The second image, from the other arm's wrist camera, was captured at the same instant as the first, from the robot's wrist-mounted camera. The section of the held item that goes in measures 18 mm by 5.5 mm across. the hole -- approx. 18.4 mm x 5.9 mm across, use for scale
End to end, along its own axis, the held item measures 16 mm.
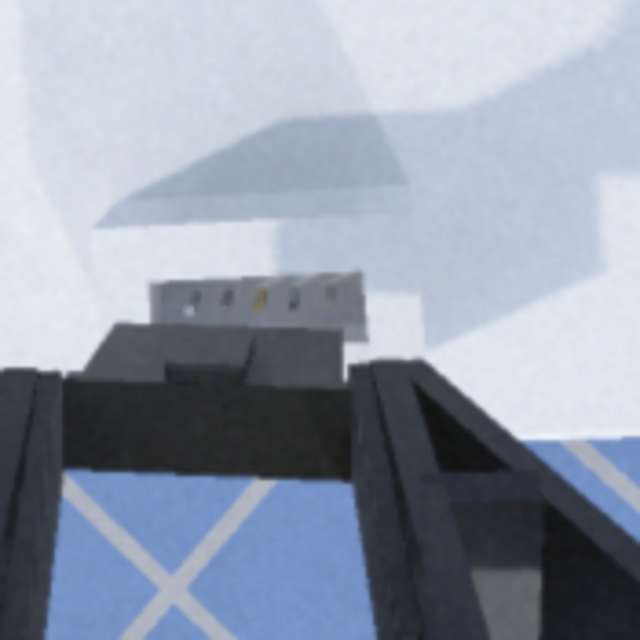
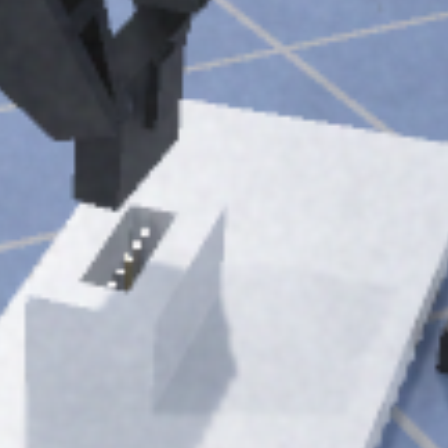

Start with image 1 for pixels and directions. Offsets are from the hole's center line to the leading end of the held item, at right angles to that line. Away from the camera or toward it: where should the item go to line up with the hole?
Toward it
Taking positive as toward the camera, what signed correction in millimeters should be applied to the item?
+1.8 mm
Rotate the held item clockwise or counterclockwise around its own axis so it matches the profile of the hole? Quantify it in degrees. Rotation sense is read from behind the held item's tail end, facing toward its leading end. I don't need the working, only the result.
4° counterclockwise
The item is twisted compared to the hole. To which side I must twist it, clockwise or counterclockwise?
Counterclockwise
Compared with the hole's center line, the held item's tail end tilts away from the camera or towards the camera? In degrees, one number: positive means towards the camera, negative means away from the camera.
1
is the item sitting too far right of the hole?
no
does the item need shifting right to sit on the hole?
yes
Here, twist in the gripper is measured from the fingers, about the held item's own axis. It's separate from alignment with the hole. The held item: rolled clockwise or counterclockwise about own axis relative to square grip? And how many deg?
1° clockwise
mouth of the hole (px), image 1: (257, 312)
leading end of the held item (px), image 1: (228, 360)
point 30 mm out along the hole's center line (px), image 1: (219, 440)
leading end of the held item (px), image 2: (126, 171)
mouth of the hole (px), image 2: (129, 246)
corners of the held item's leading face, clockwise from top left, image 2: (134, 131), (178, 142), (117, 213), (72, 201)
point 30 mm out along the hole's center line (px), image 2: (138, 13)
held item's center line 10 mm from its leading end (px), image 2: (131, 94)
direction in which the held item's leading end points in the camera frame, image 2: [0.04, 0.84, 0.54]
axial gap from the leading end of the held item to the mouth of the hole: 9.1 mm
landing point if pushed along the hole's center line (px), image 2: (124, 238)
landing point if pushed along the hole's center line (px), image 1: (239, 328)
